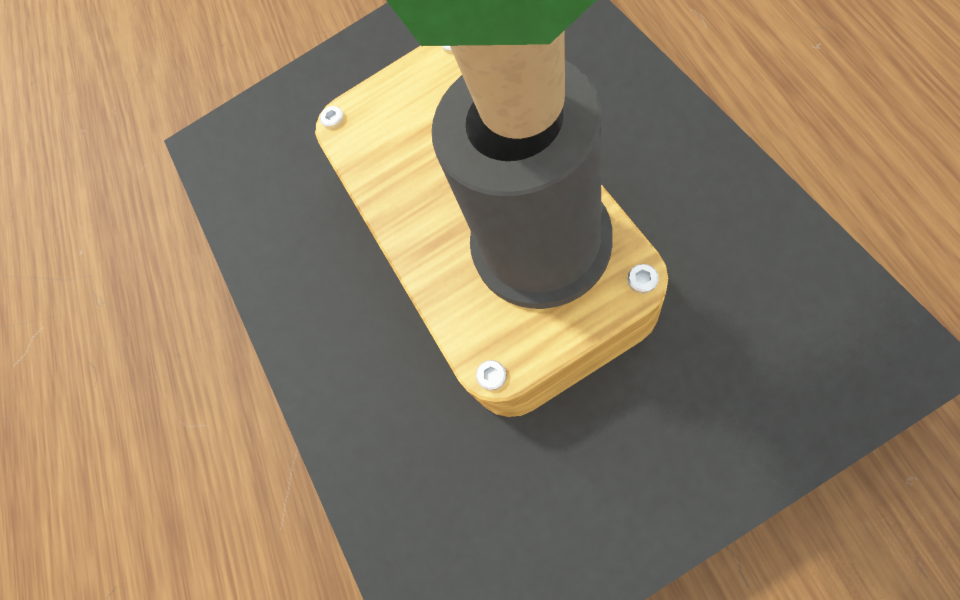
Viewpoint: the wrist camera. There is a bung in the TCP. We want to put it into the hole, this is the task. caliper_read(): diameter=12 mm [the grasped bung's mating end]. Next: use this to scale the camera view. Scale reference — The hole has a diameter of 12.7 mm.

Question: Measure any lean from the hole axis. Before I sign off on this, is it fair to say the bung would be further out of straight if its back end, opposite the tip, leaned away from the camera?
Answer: No
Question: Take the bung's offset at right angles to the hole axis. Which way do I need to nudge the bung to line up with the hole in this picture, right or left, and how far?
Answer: Left, 1 mm
